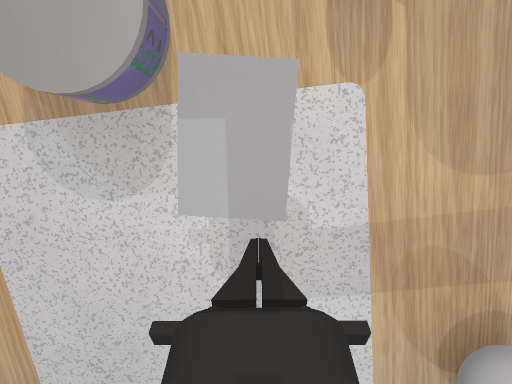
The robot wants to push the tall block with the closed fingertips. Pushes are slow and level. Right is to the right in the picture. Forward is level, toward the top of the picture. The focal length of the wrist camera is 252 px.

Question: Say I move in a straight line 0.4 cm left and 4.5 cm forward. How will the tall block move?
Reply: It slides along with almost no turn.
